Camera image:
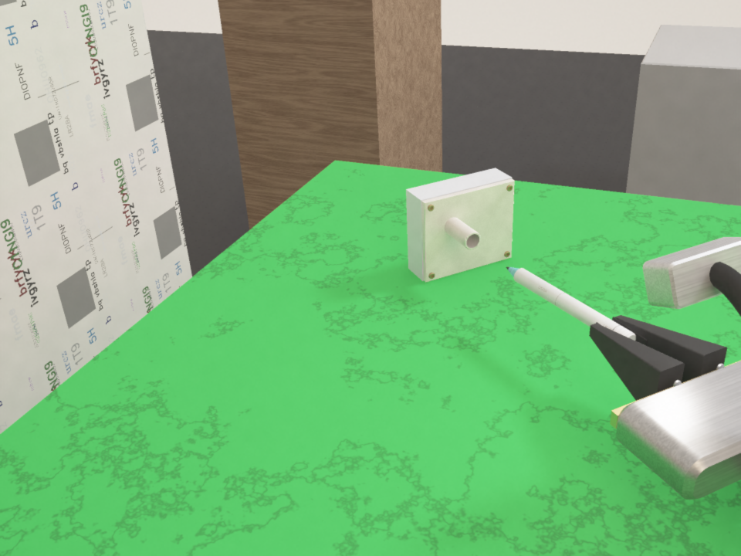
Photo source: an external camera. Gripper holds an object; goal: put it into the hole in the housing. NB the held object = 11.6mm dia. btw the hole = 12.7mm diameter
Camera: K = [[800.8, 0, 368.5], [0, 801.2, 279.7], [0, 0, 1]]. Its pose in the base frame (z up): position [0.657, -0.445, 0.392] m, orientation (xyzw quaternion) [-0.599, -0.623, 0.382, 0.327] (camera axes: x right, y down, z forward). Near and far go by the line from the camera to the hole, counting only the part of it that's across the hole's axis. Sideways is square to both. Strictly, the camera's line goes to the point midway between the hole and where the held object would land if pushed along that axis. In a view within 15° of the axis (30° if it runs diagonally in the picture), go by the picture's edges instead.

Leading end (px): [506, 267]
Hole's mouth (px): [473, 241]
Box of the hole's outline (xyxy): [466, 234, 479, 248]
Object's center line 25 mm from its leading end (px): [528, 280]
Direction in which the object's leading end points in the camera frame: [-0.52, -0.40, 0.75]
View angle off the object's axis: 49°
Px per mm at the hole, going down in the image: 1.2
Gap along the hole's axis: 49 mm
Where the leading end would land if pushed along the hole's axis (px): [473, 242]
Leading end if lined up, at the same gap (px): [506, 265]
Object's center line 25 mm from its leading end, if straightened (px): [525, 281]
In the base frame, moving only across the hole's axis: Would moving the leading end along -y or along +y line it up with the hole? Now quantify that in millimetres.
0 mm
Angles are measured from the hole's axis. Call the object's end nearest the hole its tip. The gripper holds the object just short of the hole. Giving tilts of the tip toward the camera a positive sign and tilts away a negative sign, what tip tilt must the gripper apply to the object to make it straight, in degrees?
-4°
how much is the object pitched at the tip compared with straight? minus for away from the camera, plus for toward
+4°
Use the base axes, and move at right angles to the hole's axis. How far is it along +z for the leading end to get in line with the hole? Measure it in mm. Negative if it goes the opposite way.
2
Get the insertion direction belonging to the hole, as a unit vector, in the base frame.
[-0.87, -0.49, 0.00]
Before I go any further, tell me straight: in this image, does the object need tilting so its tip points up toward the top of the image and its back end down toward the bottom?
Yes
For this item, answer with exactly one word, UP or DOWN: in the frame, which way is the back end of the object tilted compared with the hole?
UP
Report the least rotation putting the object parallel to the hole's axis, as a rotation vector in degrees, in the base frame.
[0, 0, -6]
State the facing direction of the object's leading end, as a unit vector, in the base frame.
[-0.82, -0.58, 0.00]
